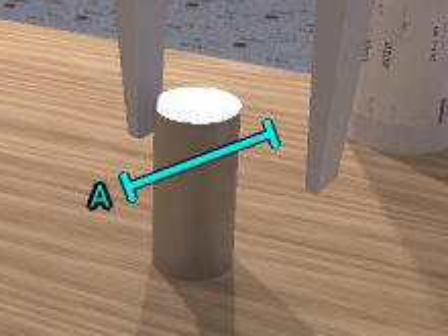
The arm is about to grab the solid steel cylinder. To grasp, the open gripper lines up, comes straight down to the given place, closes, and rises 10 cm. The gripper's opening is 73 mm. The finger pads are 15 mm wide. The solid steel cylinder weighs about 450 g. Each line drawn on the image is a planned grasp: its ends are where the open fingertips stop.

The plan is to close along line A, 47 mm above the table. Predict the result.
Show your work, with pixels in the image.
Open fingertips: [128, 186] and [271, 133]
Way in: clear.
The fingers overlap it by 21 mm from their tips.
Width at the pads: 32 mm
Once gripped, the pads press on it head-on.
Weight: about 450 g
Center of mass: [194, 184], 5 mm horizontally from the middle of where it's gripped
The pads can hold that.
Answer: It's held firmly, and lifts cleanly.
